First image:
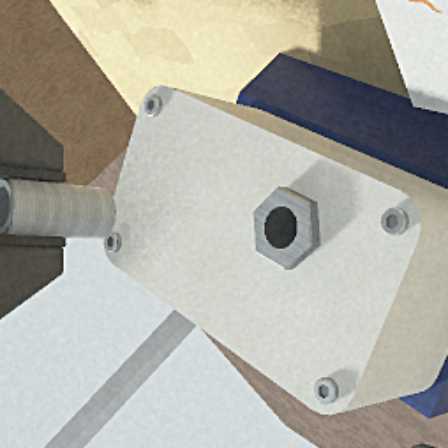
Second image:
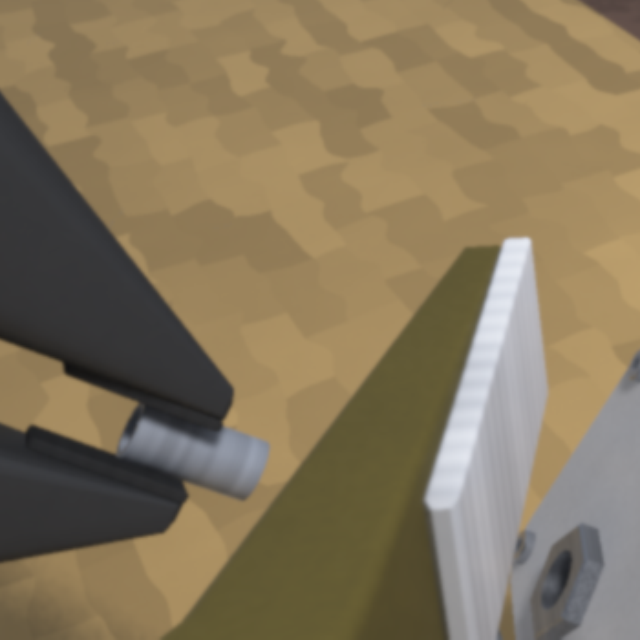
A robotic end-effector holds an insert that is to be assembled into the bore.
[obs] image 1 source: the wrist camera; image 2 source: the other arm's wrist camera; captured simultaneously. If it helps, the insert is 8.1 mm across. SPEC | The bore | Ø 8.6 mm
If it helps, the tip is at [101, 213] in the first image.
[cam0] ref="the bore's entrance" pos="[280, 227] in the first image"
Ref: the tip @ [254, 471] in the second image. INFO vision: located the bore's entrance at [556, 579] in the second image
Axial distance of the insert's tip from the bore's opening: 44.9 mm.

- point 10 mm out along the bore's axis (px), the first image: [248, 225]
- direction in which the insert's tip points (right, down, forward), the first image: [0.71, 0.01, 0.70]
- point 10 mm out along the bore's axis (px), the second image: [493, 556]
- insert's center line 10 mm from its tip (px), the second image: [181, 445]
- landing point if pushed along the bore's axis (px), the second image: [555, 581]
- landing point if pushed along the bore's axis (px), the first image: [280, 226]
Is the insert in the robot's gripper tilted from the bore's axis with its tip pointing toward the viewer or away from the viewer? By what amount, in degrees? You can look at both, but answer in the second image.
away, 4 deg
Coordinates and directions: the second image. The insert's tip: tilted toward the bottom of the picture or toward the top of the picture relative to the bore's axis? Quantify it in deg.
up, 1 deg
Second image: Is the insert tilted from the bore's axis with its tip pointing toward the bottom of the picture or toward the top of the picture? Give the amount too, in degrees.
up, 1 deg
